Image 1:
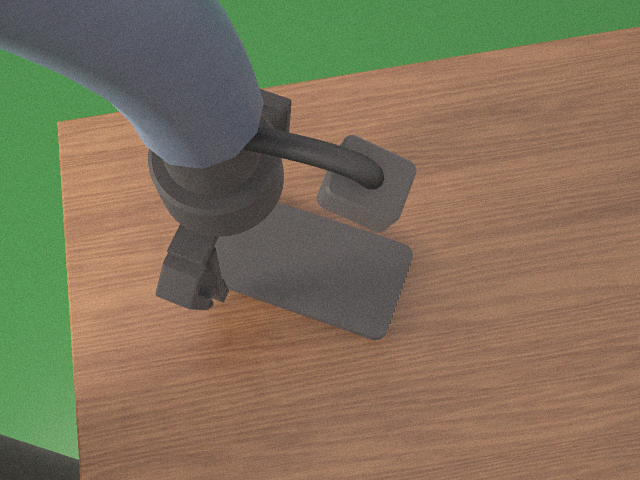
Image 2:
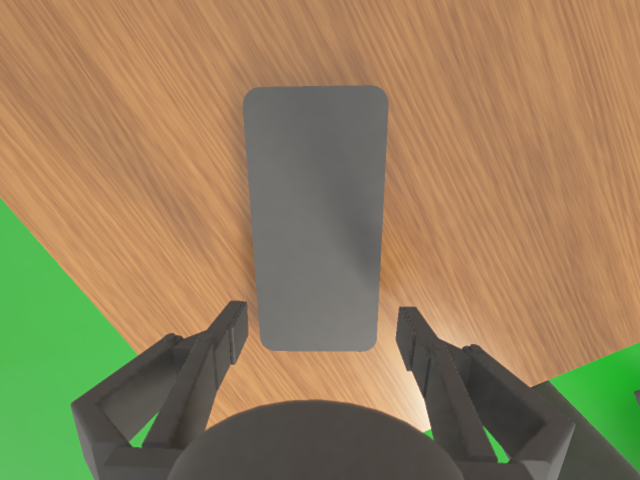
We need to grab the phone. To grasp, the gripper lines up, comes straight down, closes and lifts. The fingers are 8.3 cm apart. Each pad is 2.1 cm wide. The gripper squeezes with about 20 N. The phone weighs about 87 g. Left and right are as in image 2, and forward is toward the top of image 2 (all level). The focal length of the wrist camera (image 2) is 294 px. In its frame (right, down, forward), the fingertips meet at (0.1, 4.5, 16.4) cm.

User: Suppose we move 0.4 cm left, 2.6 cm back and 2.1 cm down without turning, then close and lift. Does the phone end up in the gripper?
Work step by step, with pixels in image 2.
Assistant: Open fingertips: (253, 336) and (380, 341)
Their height above the table: 0.7 cm
Way in: clear.
The fingers overlap it by 0.3 cm from their tips.
Width at the pads: 7.4 cm
Once gripped, the pads press on it head-on.
Weight: about 87 g
Center of mass: (317, 233), 7.0 cm horizontally from the middle of where it's gripped
The pads can hold that.
Answer: Yes.

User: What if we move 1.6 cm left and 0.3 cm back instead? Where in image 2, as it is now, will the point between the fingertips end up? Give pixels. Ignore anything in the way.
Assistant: (293, 324)

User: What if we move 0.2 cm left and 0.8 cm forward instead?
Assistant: (319, 307)

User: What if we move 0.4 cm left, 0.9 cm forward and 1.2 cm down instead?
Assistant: (315, 296)

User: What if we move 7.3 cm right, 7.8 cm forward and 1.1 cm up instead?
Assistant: (487, 179)

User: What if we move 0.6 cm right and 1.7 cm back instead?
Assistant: (332, 346)

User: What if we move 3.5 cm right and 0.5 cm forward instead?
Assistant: (386, 313)
